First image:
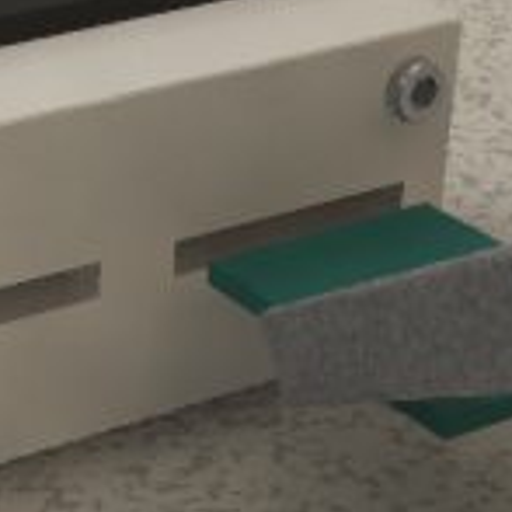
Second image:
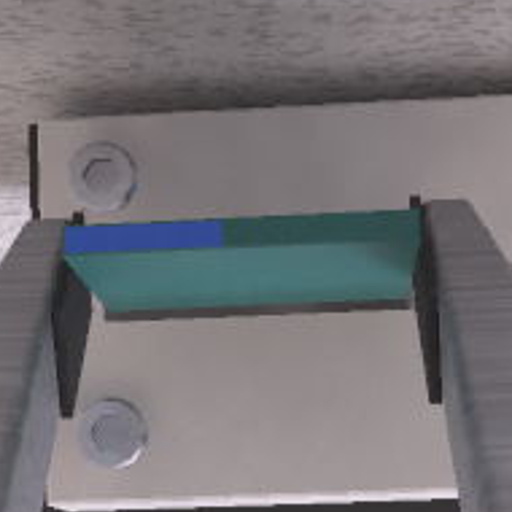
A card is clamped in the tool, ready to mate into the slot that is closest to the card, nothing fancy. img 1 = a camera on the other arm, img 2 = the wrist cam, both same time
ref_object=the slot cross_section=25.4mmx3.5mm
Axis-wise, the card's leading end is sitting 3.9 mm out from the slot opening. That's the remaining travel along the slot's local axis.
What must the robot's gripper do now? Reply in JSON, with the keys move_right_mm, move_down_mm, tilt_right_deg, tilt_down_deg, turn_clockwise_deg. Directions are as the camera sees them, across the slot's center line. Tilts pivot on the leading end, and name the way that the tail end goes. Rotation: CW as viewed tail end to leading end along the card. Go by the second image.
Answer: {"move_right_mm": 0.0, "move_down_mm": -0.3, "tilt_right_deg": 0, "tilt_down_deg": 0, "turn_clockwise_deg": 0}
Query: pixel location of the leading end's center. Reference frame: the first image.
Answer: (317, 240)
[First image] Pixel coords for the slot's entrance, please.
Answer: (291, 228)
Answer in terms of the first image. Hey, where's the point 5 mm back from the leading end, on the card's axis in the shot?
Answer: (352, 261)
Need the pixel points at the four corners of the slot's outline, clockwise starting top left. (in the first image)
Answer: (175, 241), (404, 181), (400, 215), (174, 277)
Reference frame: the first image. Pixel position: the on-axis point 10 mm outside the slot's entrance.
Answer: (360, 269)
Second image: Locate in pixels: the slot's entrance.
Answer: (256, 294)
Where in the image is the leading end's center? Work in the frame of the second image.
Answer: (255, 292)
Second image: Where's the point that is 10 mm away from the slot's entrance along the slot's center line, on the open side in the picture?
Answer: (252, 278)
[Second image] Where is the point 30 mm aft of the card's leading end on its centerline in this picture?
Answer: (240, 236)
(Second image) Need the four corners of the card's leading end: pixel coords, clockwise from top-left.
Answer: (107, 286), (404, 272), (406, 298), (108, 311)
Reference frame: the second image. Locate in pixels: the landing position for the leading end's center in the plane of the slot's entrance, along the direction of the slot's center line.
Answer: (257, 298)
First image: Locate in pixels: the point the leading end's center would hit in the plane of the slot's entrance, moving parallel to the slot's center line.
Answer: (291, 225)
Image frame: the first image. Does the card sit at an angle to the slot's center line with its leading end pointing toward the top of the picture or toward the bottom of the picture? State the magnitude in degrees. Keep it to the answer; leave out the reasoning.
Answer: 0°
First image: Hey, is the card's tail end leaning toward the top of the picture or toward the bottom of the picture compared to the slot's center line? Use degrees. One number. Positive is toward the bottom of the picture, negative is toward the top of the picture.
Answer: 0
